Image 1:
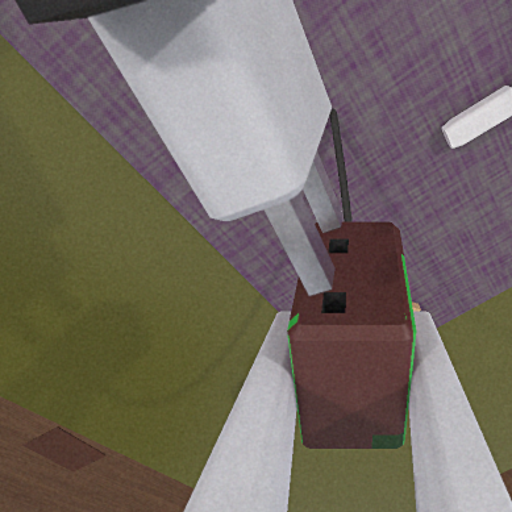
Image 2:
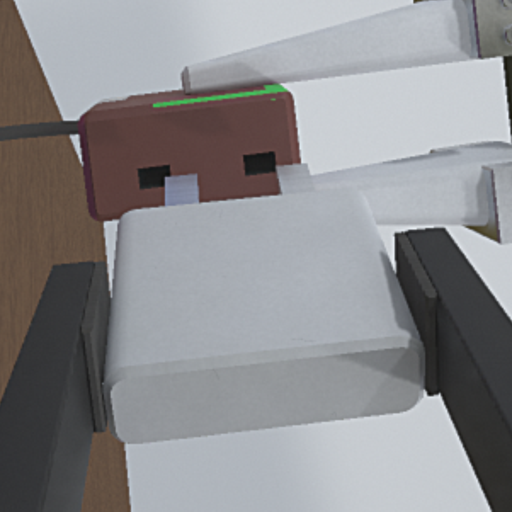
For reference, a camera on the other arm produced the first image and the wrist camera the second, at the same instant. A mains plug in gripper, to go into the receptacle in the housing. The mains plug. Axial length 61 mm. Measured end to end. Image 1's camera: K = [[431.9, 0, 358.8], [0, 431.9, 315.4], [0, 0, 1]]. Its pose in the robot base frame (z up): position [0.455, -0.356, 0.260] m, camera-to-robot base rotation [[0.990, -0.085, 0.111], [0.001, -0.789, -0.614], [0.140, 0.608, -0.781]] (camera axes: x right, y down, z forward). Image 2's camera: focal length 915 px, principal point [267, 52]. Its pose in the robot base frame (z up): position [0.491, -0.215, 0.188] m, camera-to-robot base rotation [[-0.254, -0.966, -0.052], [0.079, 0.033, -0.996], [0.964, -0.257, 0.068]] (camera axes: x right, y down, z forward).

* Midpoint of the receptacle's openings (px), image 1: [336, 271]
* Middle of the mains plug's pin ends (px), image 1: [329, 251]
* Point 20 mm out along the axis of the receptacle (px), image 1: [333, 176]
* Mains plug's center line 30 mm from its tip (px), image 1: [251, 81]
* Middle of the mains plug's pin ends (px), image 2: [236, 177]
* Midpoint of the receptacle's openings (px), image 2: [207, 170]
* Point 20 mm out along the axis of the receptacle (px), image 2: [208, 187]
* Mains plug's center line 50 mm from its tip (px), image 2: [260, 344]
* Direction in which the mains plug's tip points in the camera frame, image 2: [-0.10, -0.37, 0.92]
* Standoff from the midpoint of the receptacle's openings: 8 mm
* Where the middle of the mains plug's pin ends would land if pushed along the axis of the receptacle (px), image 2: [235, 171]
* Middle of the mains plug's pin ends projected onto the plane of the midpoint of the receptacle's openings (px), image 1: [331, 286]

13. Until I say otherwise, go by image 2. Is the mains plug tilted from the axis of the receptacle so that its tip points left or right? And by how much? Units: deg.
Left, 1.9°

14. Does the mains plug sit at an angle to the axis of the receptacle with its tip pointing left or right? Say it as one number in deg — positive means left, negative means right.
1.9

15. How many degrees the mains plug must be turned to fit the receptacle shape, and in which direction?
1.9° counterclockwise

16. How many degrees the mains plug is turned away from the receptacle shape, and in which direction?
1.9° clockwise

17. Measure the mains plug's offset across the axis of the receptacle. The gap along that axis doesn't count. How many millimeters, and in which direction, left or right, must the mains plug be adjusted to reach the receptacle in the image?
6 mm, left

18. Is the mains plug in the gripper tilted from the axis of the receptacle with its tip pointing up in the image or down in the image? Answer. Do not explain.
Up

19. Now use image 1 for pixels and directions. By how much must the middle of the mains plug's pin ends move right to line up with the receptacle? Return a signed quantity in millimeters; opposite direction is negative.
1

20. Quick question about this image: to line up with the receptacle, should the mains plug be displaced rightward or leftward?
It should be displaced rightward.
